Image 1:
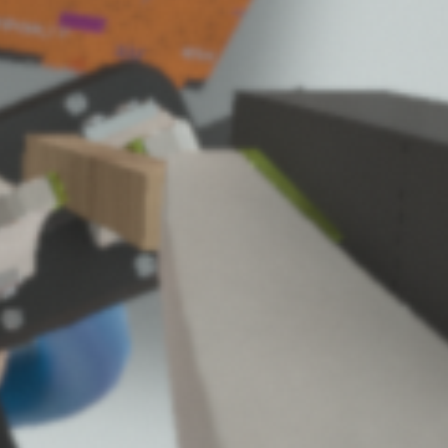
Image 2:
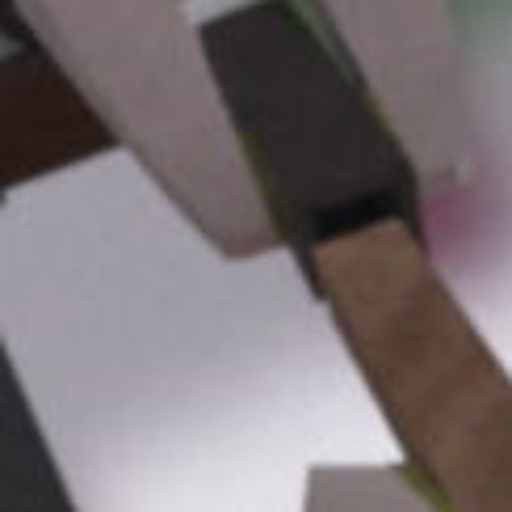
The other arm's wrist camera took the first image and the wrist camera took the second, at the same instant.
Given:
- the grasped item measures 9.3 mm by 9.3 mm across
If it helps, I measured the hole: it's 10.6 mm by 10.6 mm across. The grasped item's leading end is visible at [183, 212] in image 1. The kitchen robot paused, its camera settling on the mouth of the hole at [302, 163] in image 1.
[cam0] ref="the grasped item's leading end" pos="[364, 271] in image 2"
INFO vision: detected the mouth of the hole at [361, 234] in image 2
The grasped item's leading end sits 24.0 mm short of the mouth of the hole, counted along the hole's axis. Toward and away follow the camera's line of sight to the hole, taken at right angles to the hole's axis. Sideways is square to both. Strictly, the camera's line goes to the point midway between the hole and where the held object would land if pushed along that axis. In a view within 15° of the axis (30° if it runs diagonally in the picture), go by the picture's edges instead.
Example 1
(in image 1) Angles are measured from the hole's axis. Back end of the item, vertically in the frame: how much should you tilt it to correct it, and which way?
3.6°, up

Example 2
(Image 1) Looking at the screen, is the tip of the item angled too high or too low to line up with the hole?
Too high

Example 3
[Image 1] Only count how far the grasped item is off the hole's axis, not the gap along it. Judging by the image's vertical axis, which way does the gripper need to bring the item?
Up

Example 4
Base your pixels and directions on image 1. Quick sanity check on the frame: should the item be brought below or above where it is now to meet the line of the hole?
Above

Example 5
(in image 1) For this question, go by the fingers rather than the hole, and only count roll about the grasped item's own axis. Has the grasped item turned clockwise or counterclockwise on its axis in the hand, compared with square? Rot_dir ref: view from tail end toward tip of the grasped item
counterclockwise
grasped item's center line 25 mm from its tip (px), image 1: [130, 191]
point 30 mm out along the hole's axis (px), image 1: [208, 128]
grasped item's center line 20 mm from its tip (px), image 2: [416, 357]
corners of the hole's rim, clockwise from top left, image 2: [310, 212], [396, 183], [411, 256], [328, 284]
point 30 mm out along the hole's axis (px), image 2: [436, 358]
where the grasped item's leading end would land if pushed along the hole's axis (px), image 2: [310, 180]
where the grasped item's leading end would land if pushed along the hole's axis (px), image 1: [253, 256]
